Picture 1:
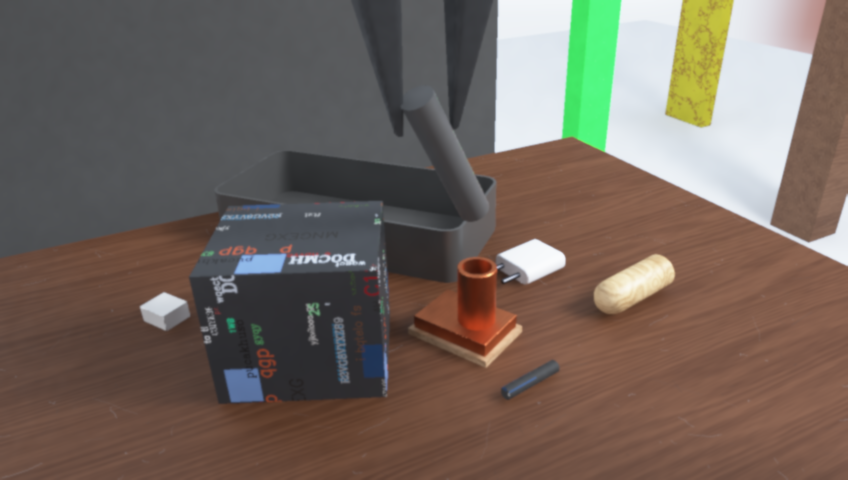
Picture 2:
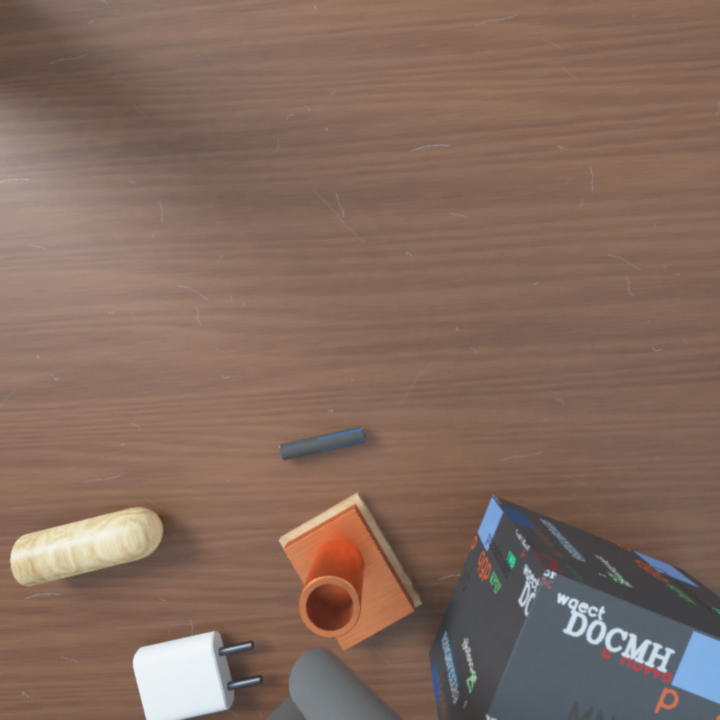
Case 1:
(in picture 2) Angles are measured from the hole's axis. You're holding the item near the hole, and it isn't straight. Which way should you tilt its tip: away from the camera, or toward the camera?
toward

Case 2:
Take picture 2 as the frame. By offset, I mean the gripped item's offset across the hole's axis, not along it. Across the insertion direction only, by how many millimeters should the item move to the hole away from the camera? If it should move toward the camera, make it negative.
-5.8 mm

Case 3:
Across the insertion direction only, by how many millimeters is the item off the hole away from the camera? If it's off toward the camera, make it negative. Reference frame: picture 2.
+5.8 mm

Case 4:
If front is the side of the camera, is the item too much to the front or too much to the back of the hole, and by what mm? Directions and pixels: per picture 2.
Too much to the back, 5.8 mm.

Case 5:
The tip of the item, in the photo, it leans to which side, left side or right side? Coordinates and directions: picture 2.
left

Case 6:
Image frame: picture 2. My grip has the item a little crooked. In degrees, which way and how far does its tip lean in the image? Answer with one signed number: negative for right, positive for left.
24.4°

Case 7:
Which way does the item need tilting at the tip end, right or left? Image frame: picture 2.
Right
